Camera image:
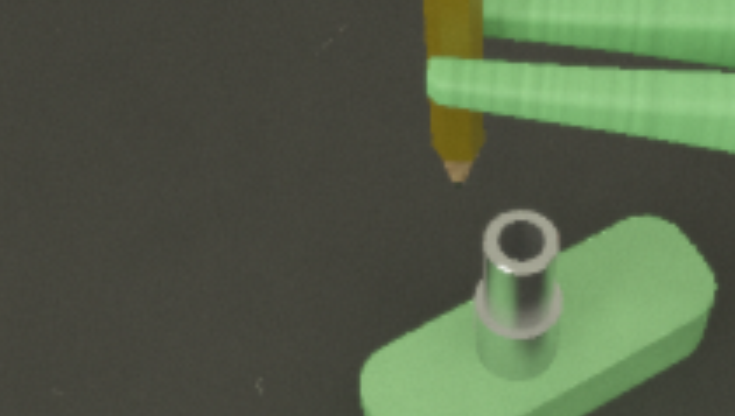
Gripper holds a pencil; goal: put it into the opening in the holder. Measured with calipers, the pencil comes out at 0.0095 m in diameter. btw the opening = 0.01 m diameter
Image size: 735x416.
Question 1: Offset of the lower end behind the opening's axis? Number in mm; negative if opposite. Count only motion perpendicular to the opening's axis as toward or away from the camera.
1.2

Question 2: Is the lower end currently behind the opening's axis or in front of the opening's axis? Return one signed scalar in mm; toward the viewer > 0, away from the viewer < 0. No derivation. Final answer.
-1.2

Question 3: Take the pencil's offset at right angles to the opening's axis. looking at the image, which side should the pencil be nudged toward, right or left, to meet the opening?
right
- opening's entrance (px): (521, 240)
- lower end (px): (459, 186)
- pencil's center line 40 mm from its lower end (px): (455, 50)
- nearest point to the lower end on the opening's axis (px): (523, 192)
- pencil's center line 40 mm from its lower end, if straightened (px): (455, 50)
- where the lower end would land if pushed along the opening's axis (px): (460, 235)
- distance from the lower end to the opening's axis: 12.5 mm
